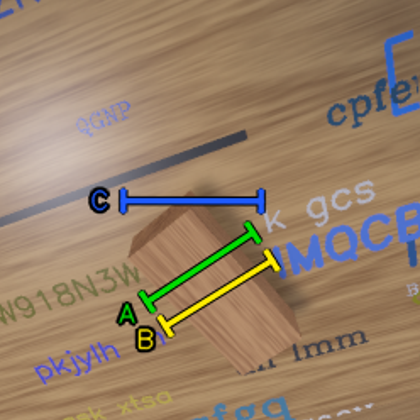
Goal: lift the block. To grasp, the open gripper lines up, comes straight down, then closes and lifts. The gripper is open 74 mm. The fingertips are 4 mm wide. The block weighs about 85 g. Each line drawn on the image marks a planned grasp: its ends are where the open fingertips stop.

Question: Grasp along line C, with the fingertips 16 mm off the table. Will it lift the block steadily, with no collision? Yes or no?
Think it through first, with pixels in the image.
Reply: Open fingertips: [123, 200] and [261, 201]
Way in: clear.
The fingers overlap it by 15 mm from their tips.
They only catch its edge, so the first finger pushes it aside.
Answer: No
